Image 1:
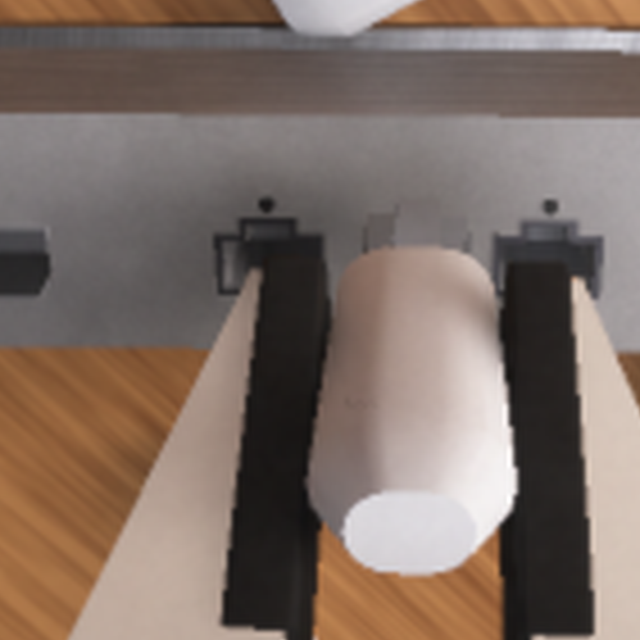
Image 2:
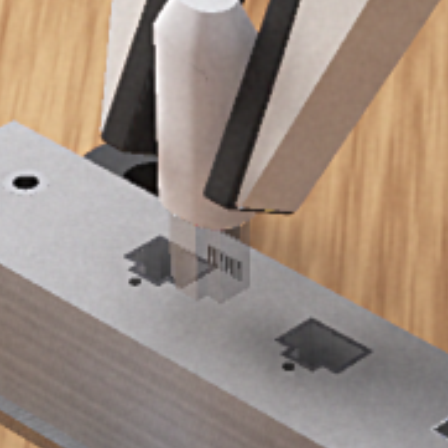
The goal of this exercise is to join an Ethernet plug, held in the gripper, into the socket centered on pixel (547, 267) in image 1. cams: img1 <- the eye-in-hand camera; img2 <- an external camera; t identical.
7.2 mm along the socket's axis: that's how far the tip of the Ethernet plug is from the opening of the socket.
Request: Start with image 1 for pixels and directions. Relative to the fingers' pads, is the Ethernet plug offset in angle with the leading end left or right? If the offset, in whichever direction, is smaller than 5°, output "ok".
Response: ok

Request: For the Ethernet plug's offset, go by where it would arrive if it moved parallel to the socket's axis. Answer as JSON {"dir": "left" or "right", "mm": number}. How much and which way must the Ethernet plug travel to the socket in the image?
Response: {"dir": "right", "mm": 15.4}

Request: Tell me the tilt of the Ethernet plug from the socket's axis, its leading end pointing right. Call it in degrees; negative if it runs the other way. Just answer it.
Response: 0

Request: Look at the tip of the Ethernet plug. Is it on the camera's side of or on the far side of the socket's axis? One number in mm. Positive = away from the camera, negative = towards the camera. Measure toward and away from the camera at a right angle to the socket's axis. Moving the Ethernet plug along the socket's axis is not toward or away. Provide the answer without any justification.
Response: -9.1
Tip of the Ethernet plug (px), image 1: (417, 238)
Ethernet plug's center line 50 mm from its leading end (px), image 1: (410, 512)
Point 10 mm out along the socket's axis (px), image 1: (554, 305)
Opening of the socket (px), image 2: (170, 261)
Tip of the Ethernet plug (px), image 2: (210, 282)
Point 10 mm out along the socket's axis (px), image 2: (169, 211)
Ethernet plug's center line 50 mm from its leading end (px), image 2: (206, 10)
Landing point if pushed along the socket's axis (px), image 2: (210, 318)
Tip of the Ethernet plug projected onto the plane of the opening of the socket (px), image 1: (417, 213)

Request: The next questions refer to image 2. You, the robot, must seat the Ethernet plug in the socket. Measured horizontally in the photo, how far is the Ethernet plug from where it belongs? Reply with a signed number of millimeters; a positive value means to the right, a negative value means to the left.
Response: +6.4 mm
